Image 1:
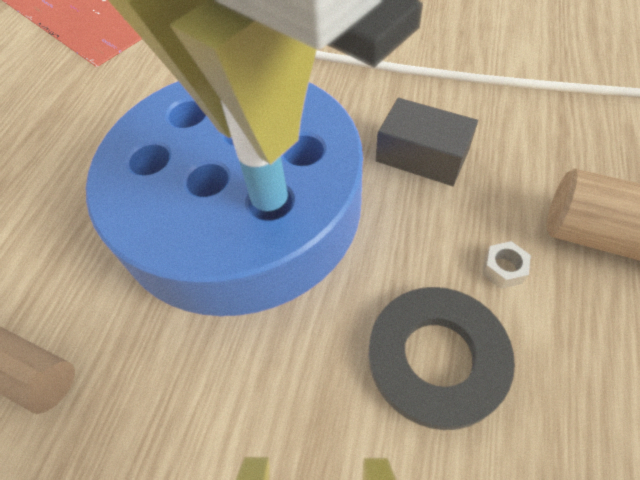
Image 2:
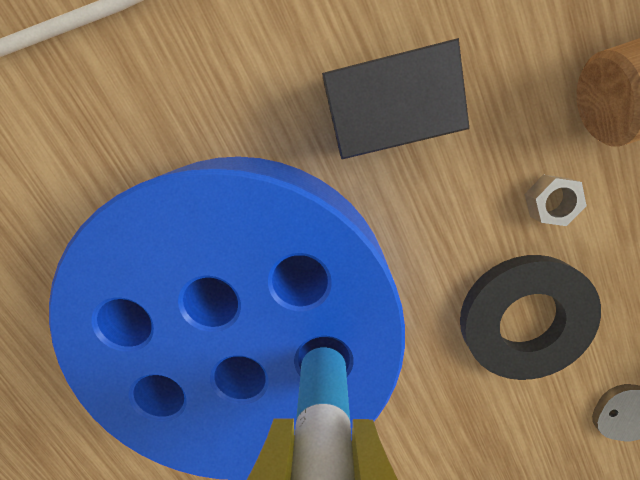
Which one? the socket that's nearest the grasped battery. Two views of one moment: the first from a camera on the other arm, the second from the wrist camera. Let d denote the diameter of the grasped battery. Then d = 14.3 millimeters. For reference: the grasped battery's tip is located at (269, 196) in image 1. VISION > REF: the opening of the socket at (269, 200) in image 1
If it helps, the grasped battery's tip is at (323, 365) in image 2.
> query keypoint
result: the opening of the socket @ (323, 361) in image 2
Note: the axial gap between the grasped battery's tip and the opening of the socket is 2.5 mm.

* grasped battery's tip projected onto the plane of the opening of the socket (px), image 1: (270, 200)
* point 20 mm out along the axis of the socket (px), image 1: (261, 166)
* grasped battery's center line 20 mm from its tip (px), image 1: (260, 161)
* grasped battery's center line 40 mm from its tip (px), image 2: (322, 476)

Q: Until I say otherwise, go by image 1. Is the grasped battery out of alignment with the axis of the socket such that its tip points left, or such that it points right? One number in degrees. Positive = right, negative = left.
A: 0
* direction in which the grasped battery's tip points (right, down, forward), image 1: [0.05, 0.53, 0.85]
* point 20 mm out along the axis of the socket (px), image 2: (323, 405)

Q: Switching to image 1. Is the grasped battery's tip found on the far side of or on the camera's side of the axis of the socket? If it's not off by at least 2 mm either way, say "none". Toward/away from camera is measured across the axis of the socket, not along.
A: none
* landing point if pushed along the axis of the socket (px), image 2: (323, 361)
